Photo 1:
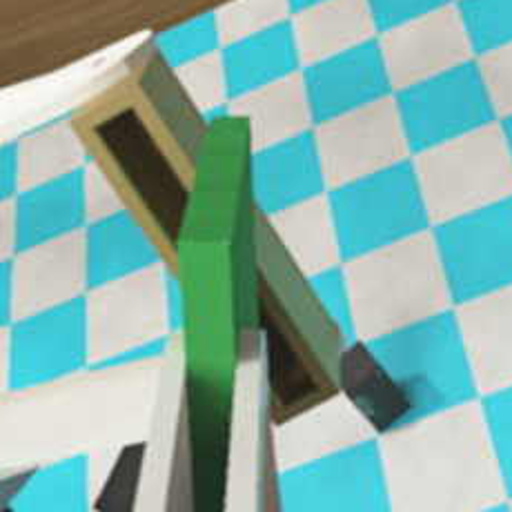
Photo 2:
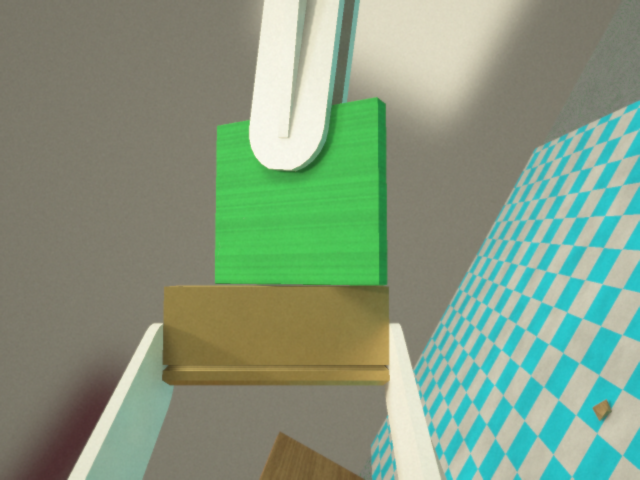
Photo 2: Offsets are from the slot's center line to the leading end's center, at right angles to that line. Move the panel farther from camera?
No
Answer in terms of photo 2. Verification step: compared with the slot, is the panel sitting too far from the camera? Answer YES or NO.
YES
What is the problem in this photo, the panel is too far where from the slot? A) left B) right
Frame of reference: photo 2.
B
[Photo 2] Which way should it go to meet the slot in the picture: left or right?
Left
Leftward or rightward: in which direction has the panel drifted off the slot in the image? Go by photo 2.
Rightward
